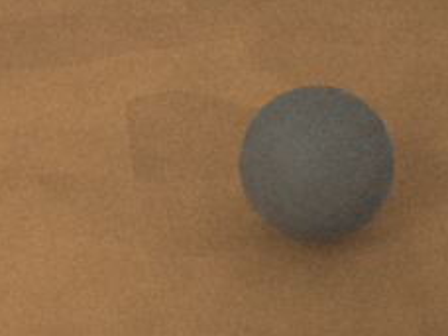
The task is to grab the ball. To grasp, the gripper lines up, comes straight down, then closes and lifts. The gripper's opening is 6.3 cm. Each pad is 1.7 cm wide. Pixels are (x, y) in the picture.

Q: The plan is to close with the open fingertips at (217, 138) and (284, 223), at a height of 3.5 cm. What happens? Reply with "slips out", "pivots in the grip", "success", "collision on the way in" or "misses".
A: slips out
